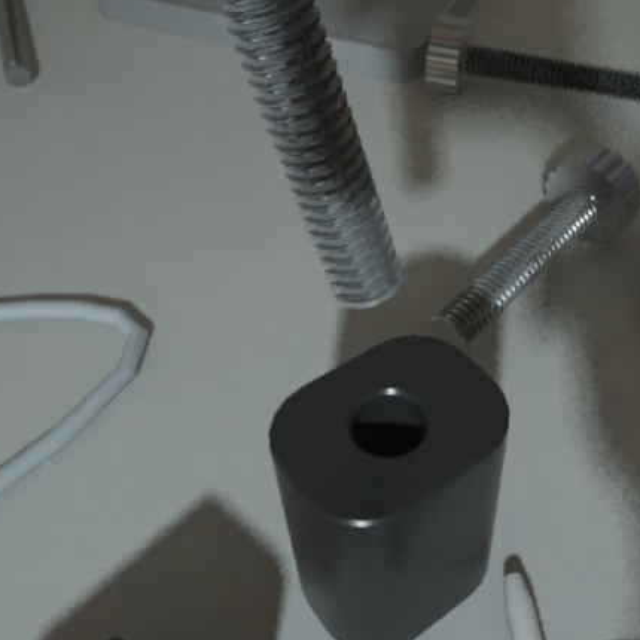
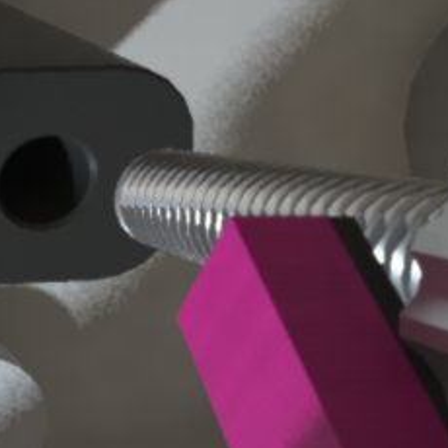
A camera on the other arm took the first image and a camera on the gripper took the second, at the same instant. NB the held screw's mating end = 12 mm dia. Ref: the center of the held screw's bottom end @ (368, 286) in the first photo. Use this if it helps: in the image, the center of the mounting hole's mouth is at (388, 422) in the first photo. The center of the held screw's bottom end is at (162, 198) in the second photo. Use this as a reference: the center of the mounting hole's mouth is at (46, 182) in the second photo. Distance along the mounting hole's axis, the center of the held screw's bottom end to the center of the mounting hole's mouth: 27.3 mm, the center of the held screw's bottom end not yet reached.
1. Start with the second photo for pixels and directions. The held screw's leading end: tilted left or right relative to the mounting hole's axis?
Right
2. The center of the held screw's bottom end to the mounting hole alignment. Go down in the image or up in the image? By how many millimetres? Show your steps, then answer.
Leading end at (162, 198), mounting hole at (46, 182)
Gap along the axis ≈ 27.3 mm
Pushed straight in, it lands at (65, 134)
Its miss has a component of 48.2 px up in the image
Scale that way ≈ 6.84 px/mm
Offset = 48.2 / 6.84 = 7.0 mm
So: Down, 7.0 mm
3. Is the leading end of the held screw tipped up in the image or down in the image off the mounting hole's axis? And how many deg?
Down, 14°
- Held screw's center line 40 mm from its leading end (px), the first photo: (283, 46)
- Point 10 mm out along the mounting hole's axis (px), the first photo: (387, 387)
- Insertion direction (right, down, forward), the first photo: [-0.02, 0.69, 0.72]
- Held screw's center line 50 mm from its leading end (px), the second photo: (436, 261)
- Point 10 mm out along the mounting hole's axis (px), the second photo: (77, 205)
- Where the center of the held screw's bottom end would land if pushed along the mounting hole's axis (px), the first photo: (374, 391)
